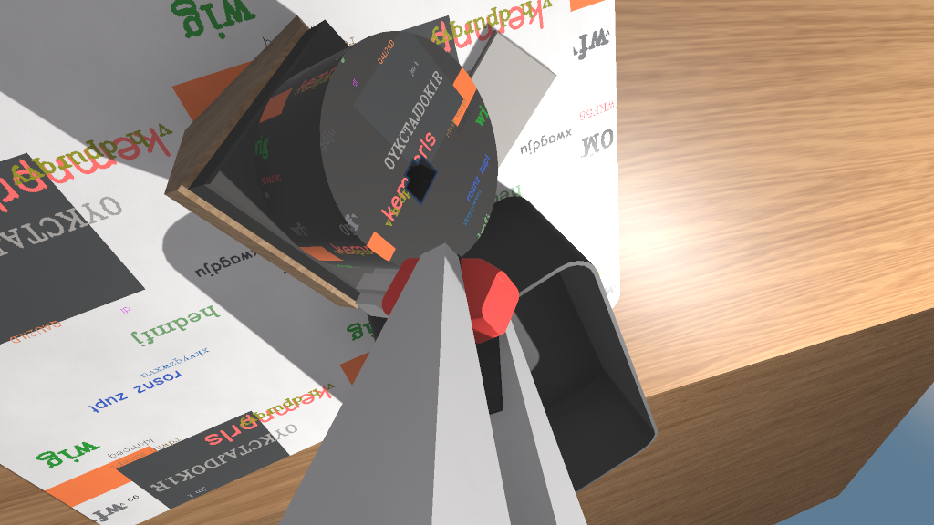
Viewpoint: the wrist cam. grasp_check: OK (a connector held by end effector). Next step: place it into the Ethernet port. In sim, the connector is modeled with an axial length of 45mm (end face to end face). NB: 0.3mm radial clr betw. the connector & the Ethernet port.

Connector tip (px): [372, 291]
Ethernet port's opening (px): [421, 179]
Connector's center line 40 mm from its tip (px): [484, 301]
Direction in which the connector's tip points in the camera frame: [-0.76, -0.01, 0.65]
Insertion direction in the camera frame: [-0.73, -0.01, 0.68]
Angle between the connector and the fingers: 62.1°
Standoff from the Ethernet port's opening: 3 mm
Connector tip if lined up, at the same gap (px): [428, 178]
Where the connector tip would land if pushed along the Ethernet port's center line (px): [365, 291]
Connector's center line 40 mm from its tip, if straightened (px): [478, 301]
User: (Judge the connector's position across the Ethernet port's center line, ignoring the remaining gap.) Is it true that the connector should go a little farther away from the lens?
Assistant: Yes
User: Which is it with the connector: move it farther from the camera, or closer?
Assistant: Move it farther from the camera, 24 mm.
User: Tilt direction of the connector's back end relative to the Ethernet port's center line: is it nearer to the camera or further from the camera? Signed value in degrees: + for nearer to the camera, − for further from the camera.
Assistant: -2.6
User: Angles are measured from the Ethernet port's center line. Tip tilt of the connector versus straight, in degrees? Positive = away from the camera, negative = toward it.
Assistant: -2.6°
